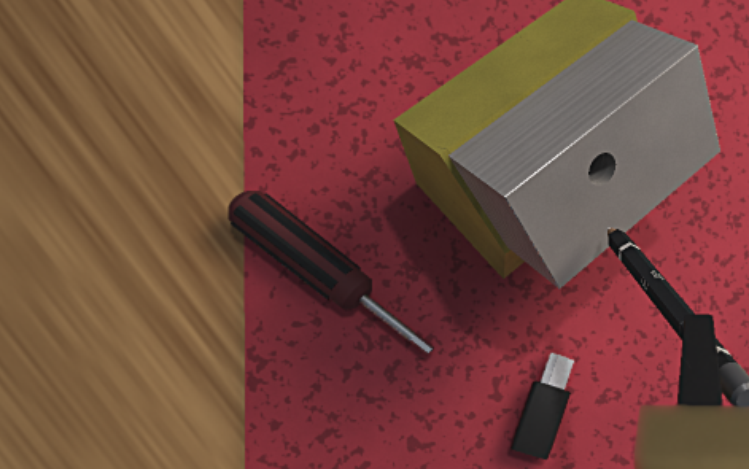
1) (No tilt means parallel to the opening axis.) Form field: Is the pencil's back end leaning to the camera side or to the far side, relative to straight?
The back end leans 22° to the camera side.

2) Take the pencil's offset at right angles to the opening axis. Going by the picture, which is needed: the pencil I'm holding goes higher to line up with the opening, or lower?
higher

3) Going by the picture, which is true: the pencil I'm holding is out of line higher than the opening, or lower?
lower

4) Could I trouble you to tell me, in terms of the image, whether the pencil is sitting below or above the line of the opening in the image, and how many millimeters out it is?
Below, 16.5 mm

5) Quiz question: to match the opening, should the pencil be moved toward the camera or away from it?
Toward it
